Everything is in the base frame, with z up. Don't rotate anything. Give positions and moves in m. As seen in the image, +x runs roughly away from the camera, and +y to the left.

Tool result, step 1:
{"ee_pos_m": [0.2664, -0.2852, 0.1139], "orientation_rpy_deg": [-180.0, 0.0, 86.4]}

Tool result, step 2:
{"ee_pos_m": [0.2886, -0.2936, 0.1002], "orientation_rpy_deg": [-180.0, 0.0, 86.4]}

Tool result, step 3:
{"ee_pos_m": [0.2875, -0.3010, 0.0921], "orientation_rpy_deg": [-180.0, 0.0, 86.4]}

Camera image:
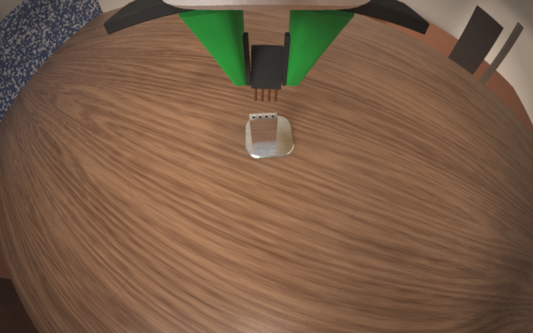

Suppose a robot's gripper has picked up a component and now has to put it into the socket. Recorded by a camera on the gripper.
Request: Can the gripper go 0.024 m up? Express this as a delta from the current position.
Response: [0.0000, 0.0000, 0.0240]

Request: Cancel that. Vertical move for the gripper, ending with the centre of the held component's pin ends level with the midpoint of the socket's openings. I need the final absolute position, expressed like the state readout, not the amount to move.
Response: [0.2875, -0.3010, 0.0851]
